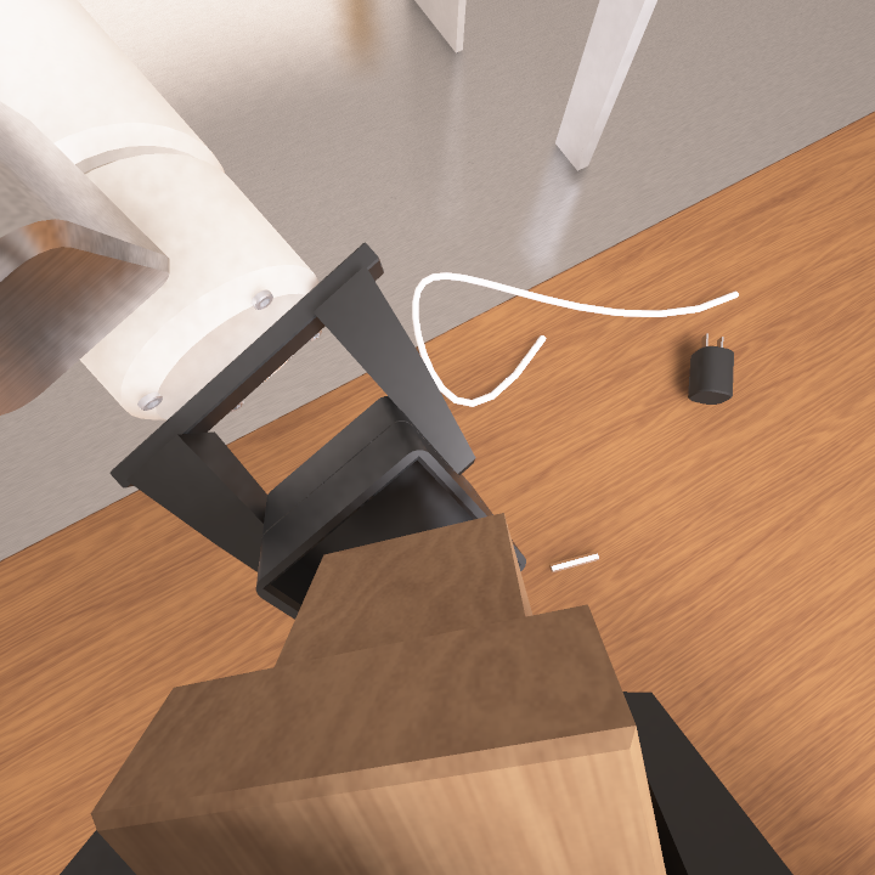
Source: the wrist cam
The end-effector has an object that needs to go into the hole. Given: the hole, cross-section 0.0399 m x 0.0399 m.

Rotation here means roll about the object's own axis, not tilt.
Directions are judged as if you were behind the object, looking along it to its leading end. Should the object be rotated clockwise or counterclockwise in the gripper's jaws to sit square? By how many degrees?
17 degrees clockwise
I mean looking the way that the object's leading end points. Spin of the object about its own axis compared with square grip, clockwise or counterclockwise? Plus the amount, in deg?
17 degrees counterclockwise
